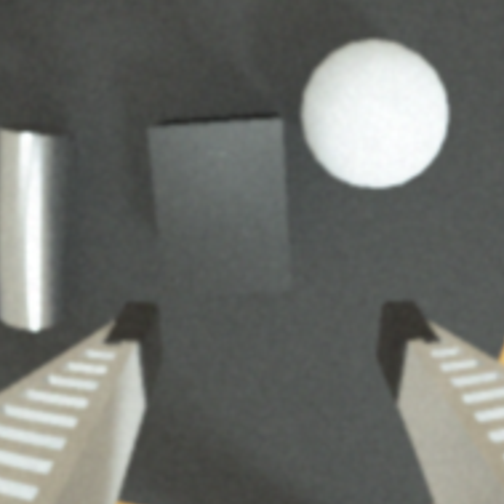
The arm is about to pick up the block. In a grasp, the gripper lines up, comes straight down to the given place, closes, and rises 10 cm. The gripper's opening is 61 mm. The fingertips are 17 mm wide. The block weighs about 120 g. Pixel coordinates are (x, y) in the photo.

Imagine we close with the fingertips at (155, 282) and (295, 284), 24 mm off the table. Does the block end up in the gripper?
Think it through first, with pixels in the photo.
Way in: clear.
The fingers overlap it by 14 mm from their tips.
Width at the pads: 49 mm
Once gripped, the pads press on it head-on.
Weight: about 120 g
Center of mass: (224, 200), 33 mm horizontally from the middle of where it's gripped
The pads can hold that.
Answer: Yes
